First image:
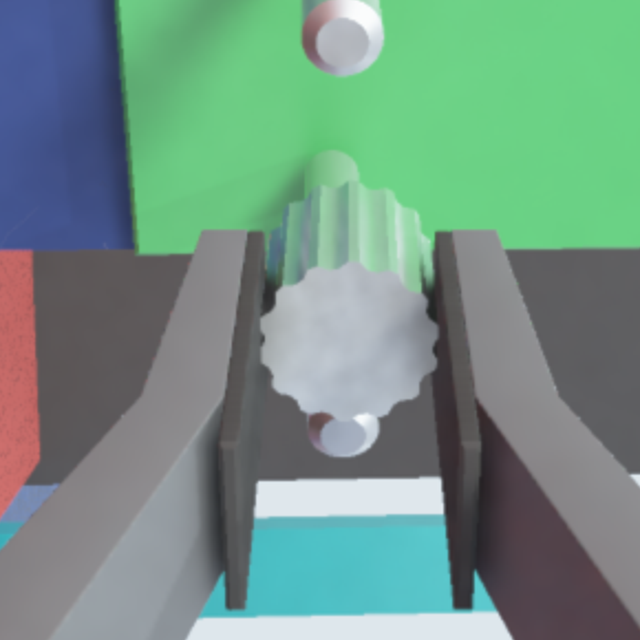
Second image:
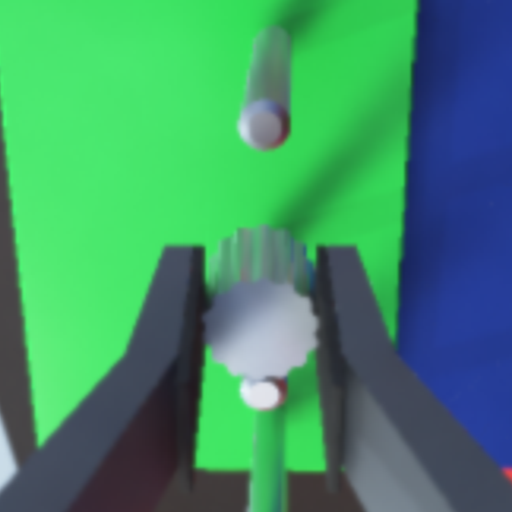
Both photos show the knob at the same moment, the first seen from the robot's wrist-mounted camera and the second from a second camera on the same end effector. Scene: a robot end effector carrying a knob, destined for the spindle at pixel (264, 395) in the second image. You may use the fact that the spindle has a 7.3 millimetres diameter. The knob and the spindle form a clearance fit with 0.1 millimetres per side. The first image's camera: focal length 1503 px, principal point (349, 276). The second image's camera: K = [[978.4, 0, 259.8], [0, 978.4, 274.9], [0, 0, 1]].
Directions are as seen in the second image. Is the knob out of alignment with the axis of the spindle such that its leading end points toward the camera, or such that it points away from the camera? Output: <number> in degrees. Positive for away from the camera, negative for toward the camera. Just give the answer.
-3

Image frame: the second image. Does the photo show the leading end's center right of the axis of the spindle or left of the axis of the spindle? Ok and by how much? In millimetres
left, 1.6 mm

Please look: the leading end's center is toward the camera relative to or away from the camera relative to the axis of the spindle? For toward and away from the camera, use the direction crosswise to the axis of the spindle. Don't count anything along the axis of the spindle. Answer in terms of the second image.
toward

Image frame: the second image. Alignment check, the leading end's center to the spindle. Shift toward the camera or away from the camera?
away
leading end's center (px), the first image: (348, 255)
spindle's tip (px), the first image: (342, 42)
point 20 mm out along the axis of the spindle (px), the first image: (349, 139)
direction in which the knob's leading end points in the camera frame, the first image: [0.00, -0.45, 0.89]
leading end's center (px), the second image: (260, 272)
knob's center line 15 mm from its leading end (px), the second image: (260, 323)
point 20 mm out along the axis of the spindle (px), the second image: (260, 471)
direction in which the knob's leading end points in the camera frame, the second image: [0.00, -0.45, 0.89]
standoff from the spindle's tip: 0.6 mm
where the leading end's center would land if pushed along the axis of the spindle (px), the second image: (260, 270)
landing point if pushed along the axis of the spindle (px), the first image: (348, 252)

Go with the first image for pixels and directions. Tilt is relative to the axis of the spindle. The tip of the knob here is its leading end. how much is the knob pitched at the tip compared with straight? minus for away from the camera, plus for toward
-3°
